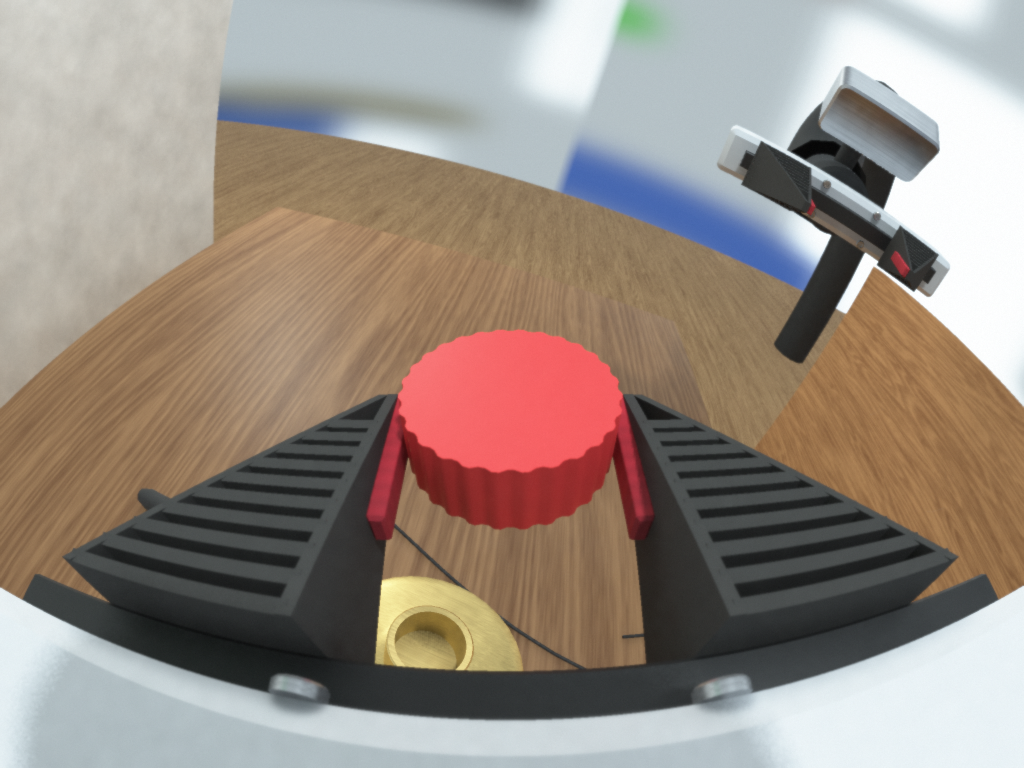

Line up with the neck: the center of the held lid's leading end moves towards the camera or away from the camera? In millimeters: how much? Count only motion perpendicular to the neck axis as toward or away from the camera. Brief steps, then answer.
Leading end at (510, 446), neck at (430, 643)
Gap along the axis ≈ 86.3 mm
Pushed straight on, it lands at (430, 644)
Its miss has a component of 0.6 px towards the camera
Scale that way ≈ 3.04 px/mm
Offset = 0.6 / 3.04 = 0.2 mm
So: 0.2 mm away
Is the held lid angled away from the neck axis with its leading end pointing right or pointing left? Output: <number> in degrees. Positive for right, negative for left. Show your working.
Leading end at (510, 446)
10 mm back along its center line: (510, 395)
If it were straight, that would be at (529, 397)
The difference has a component of 18.8 px left
At about 7.29 px/mm, that's 18.8 / 7.29 = 2.6 mm
Its tail end leans asin(2.6 / 10) = 15° that way, so its leading end points right
So: 15
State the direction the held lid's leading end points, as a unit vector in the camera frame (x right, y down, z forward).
[0.00, 0.79, 0.61]
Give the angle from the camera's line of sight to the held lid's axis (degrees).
45
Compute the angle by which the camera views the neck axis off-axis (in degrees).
21
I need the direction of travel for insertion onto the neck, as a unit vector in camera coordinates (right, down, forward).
[-0.27, 0.77, 0.58]
